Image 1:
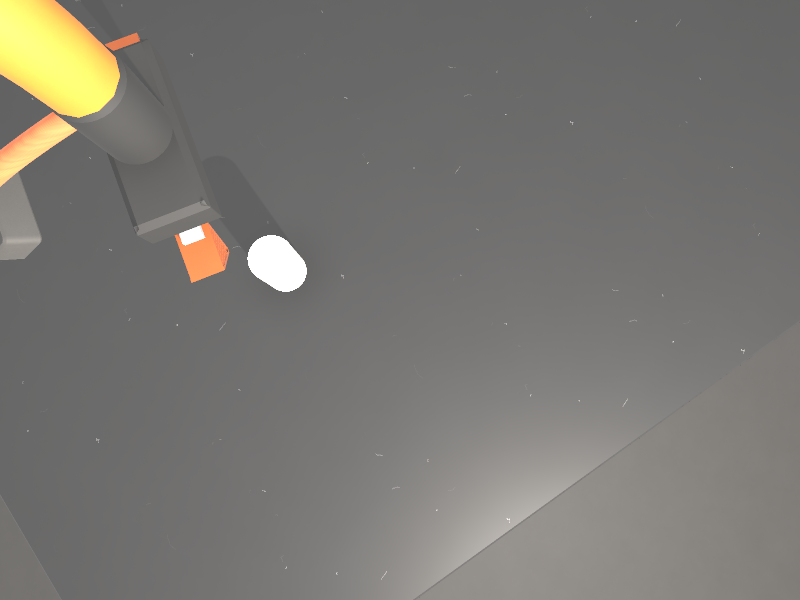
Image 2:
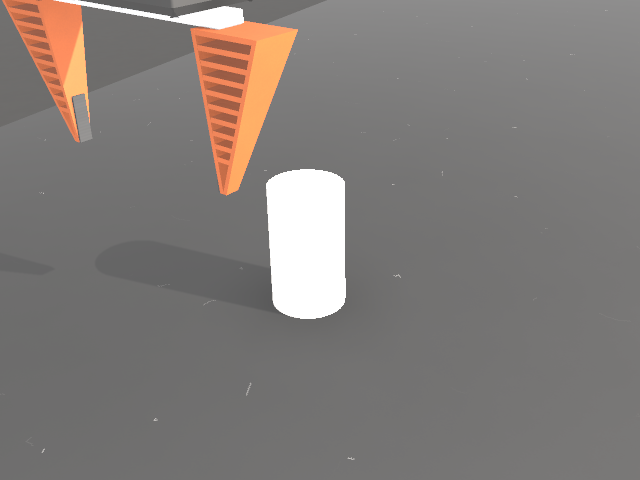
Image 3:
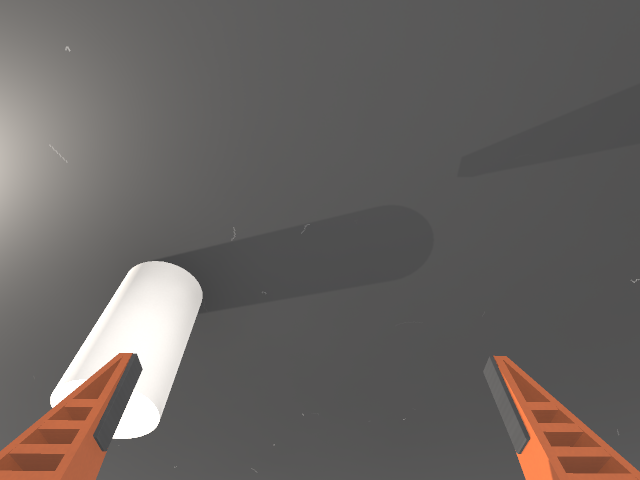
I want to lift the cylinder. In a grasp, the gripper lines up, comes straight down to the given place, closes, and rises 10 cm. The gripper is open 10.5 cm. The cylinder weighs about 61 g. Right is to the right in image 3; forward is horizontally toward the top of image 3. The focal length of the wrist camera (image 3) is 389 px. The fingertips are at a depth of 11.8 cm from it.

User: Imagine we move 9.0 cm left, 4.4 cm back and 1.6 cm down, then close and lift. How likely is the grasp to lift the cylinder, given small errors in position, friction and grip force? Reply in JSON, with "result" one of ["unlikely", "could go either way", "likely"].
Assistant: {"result": "could go either way"}

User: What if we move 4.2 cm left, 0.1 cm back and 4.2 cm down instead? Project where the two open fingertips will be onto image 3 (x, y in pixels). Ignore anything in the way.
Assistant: (74, 274) and (342, 276)

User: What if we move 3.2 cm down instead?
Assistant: (172, 290) and (455, 292)
